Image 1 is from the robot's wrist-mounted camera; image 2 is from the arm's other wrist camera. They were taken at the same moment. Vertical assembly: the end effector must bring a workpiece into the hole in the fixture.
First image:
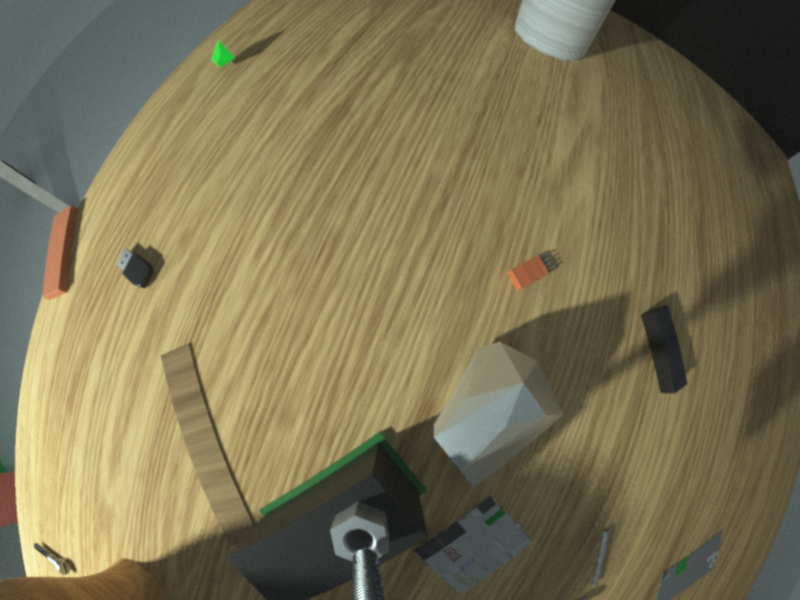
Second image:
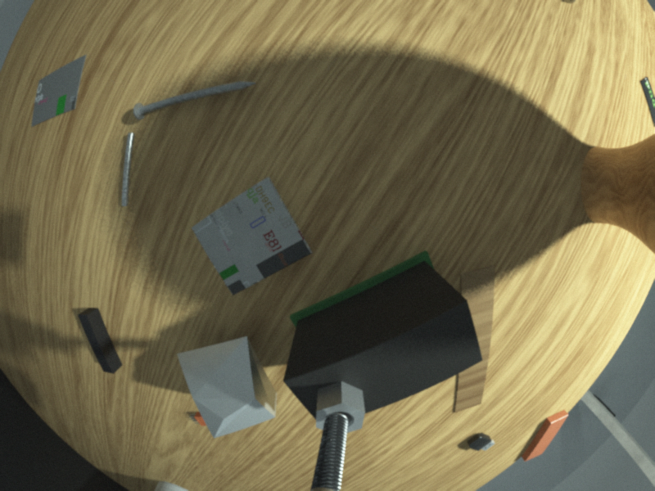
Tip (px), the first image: (365,557)
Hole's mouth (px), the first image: (359,541)
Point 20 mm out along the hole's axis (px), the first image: (352,577)
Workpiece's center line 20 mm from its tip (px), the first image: (368,596)
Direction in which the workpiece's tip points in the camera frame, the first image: [-0.13, 0.20, 0.97]
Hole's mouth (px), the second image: (339,420)
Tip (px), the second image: (336,419)
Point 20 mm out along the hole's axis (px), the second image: (340,466)
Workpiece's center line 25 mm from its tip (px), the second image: (326,481)
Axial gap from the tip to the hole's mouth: 3.2 mm
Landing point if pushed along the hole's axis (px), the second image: (336,412)
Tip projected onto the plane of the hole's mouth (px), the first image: (366,552)

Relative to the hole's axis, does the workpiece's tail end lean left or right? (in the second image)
Left

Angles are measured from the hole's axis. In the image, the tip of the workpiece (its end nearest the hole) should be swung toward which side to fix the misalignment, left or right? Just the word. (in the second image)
left

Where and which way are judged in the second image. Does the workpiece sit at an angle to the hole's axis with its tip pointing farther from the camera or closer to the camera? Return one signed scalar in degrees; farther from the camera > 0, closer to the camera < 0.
+1

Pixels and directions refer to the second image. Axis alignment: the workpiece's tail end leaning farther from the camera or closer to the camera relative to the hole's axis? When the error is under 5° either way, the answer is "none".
none

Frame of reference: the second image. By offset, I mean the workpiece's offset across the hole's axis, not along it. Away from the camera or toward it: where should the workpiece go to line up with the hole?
Away from it

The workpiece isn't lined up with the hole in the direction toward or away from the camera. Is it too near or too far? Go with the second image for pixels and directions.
Too near
